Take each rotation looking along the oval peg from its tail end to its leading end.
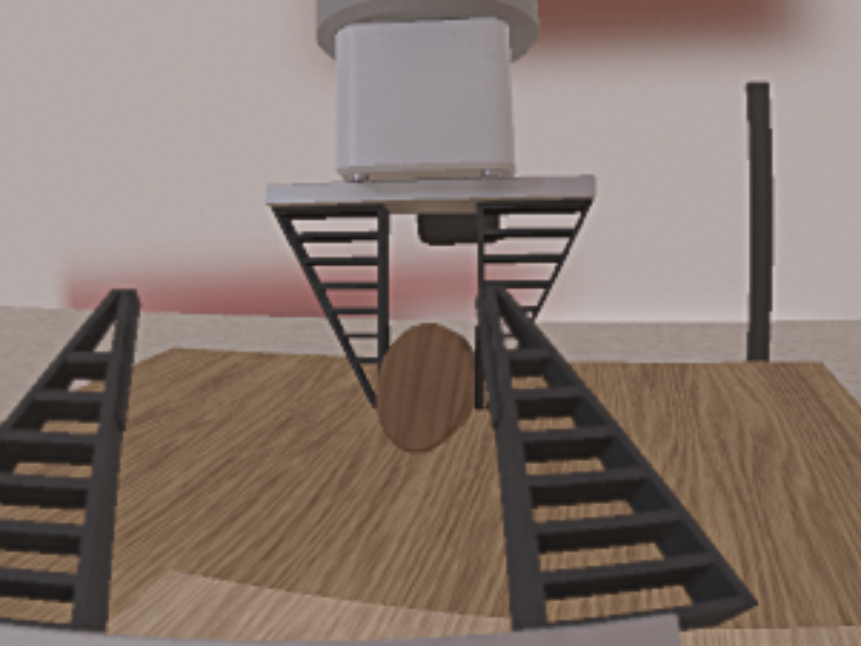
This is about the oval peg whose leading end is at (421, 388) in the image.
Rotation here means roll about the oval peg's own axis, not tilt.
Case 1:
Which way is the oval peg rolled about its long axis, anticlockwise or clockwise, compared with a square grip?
anticlockwise
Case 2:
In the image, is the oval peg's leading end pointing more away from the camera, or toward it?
toward
